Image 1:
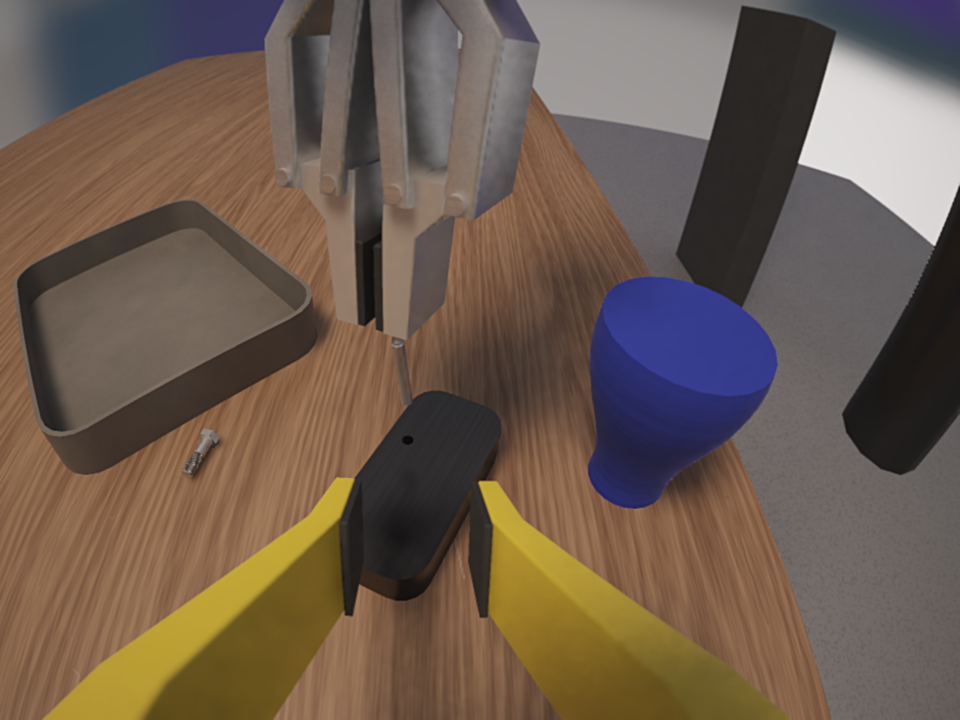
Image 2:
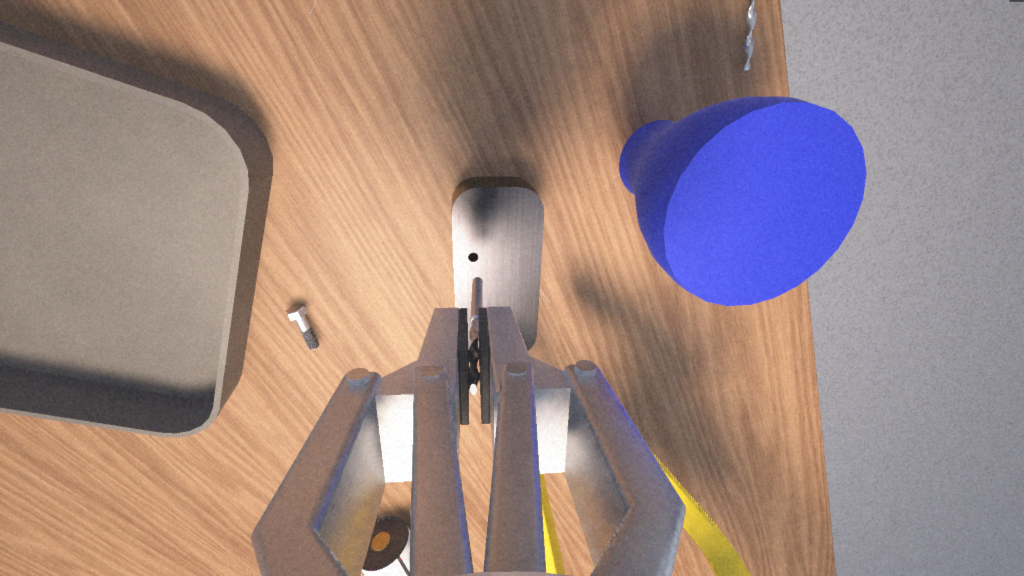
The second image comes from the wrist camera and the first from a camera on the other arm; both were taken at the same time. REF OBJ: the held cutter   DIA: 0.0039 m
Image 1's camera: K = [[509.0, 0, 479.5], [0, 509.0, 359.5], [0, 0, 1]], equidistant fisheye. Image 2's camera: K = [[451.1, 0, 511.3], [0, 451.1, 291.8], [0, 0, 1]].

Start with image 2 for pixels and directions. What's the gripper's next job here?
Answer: Tilt the held cutter's rear end 5° to the right and 3° toward the viewer, pivoting on its leading end. Move the held cutter 0.8 mm toward the viewer. Then guide it straight in.
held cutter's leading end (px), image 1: (407, 402)
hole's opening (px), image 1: (407, 440)
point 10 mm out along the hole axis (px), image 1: (407, 422)
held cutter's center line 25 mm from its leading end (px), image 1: (398, 345)
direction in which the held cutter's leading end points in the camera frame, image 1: [0.01, 0.74, 0.67]
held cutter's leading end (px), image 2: (477, 280)
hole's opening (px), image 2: (473, 257)
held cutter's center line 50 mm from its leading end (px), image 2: (474, 368)
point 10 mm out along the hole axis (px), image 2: (474, 267)
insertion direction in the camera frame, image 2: [-0.13, -0.46, 0.88]
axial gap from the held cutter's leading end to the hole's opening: 20.9 mm
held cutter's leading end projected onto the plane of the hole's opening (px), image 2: (474, 258)
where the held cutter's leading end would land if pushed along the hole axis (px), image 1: (408, 442)
